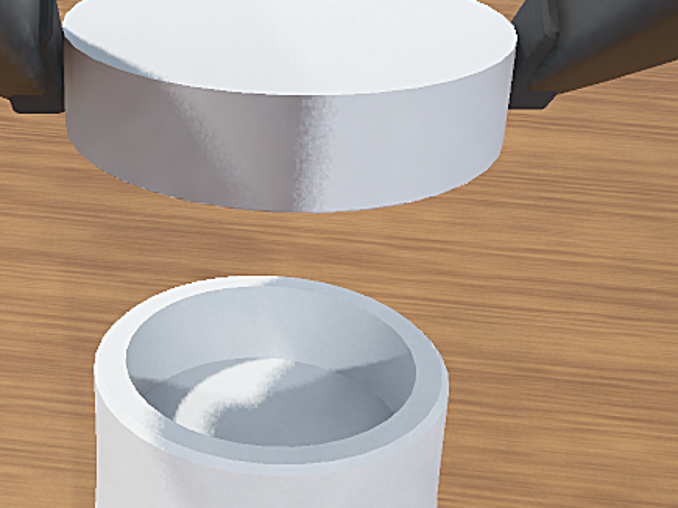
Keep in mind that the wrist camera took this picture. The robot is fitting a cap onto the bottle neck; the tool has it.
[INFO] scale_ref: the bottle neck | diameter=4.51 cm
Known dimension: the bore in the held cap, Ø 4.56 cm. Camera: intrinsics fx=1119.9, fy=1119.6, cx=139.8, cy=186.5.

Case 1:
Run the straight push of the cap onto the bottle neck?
Yes. It's lined up and straight, so guide it straight on.
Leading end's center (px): (279, 121)
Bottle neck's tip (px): (269, 357)
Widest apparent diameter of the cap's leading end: 434 px
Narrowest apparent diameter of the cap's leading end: 156 px
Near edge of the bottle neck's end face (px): (264, 463)
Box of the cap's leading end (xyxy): [66, 57, 500, 213]
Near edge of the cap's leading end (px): (276, 213)
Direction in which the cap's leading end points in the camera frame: [0.01, 0.91, 0.41]
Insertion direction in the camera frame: [0.01, 0.91, 0.41]
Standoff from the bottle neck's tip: 32.4 mm
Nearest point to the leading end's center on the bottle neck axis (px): (278, 122)
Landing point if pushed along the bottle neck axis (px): (270, 357)
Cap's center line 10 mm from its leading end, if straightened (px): (283, 39)
